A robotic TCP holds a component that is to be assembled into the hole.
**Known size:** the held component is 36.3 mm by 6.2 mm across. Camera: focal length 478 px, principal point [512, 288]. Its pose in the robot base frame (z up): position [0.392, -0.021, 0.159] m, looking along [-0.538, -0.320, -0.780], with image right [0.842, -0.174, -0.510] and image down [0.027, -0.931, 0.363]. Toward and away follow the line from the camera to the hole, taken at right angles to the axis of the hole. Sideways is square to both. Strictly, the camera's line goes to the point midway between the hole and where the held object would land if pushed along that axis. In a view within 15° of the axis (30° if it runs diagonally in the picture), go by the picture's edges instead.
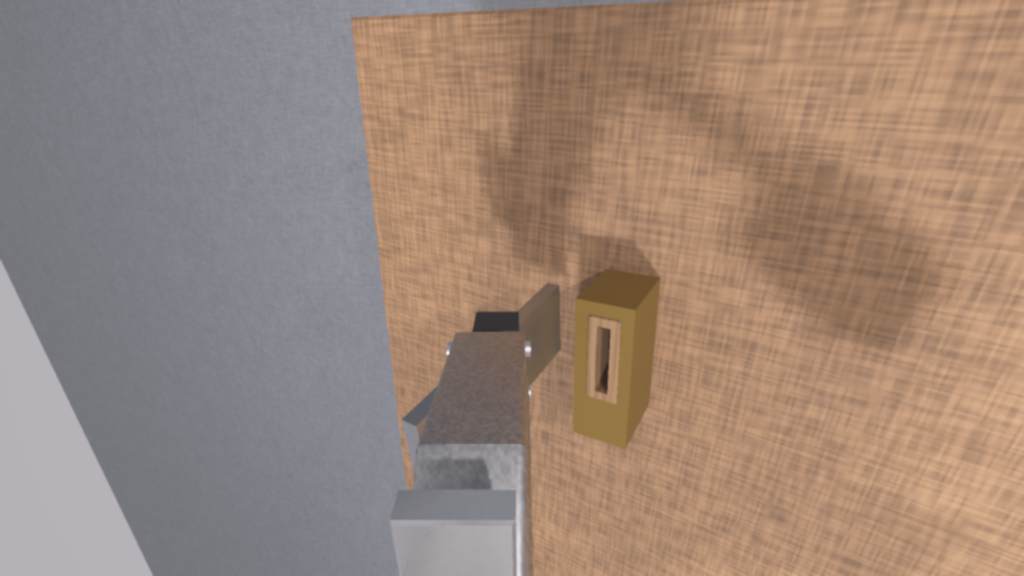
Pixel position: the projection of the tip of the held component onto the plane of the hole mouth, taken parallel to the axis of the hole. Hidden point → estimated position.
[559, 312]
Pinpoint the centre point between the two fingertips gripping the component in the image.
[499, 376]
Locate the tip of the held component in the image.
[554, 316]
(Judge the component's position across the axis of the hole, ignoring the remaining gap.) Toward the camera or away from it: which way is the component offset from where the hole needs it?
Toward
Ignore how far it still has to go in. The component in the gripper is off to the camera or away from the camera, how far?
To the camera, 4.5 mm.
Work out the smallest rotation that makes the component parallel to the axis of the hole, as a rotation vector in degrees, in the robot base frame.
[-5, 2, 0]
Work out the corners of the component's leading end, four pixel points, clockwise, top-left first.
[547, 282], [559, 285], [561, 348], [550, 345]
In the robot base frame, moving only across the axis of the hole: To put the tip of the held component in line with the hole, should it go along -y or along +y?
-y
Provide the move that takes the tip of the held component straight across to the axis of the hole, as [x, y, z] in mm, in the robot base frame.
[19.5, -24.6, 0.0]
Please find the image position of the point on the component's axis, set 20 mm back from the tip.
[534, 338]
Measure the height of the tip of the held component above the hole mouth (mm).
4.8 mm
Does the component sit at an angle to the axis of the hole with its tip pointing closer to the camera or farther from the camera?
Closer
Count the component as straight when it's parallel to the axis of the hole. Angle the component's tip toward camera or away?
away
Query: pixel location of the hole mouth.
[602, 361]
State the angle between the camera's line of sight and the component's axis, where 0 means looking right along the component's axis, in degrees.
42°
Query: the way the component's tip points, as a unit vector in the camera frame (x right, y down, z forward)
[0.52, -0.45, 0.73]
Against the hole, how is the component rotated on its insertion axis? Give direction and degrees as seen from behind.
Clockwise 2°
